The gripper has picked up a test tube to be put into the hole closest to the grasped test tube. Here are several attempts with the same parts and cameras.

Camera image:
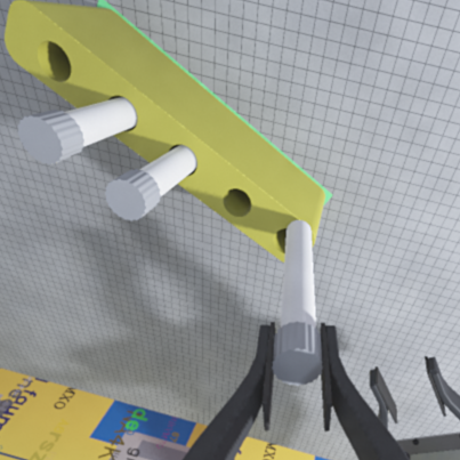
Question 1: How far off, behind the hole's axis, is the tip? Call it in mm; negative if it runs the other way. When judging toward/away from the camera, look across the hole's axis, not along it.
-10

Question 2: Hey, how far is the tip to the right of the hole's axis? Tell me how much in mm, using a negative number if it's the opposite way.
4

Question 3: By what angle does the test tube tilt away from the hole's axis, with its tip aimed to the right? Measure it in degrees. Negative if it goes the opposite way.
-7.1

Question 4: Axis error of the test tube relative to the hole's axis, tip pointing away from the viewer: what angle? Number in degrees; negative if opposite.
2.7

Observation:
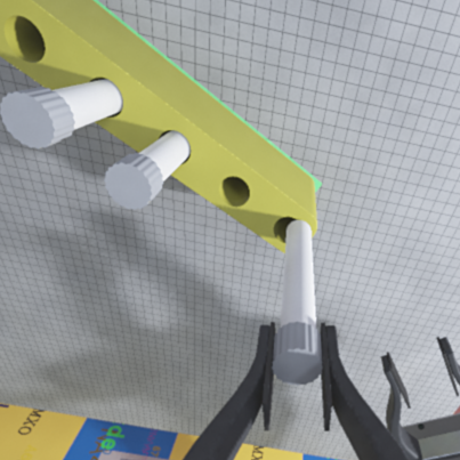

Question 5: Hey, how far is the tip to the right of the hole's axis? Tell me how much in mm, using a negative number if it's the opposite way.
6

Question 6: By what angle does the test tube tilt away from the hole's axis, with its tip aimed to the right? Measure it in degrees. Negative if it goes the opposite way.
-0.5

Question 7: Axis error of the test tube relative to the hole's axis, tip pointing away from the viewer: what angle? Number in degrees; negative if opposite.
0.0
